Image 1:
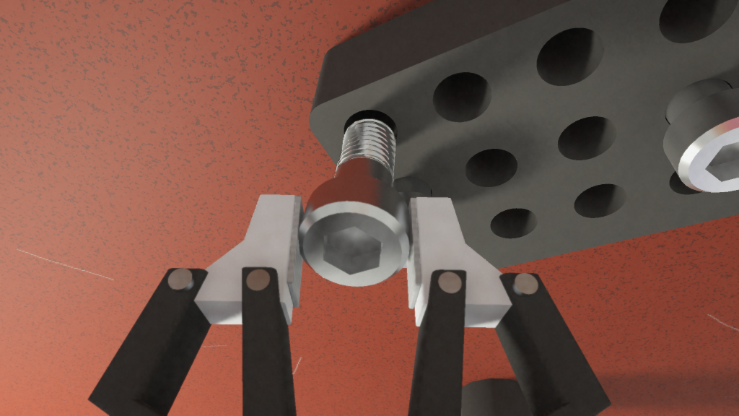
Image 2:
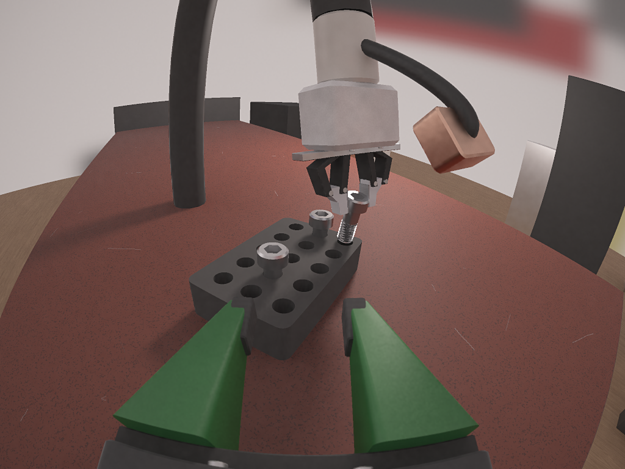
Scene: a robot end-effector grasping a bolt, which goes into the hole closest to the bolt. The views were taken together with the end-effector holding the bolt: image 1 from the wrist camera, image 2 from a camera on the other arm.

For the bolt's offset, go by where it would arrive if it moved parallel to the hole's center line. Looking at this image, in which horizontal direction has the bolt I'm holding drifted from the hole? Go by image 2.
To the left.
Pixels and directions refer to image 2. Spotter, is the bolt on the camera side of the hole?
No
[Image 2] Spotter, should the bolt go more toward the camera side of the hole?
Yes
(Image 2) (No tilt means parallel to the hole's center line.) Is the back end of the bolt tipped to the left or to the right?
right
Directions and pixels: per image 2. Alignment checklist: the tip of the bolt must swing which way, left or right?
right
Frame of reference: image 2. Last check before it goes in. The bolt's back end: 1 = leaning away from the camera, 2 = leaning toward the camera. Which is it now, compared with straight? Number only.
2
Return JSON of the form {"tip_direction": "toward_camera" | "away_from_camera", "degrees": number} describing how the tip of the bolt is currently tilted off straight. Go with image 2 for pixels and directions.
{"tip_direction": "away_from_camera", "degrees": 6}
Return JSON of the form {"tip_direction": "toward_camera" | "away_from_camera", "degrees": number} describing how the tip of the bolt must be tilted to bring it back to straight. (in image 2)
{"tip_direction": "toward_camera", "degrees": 6}
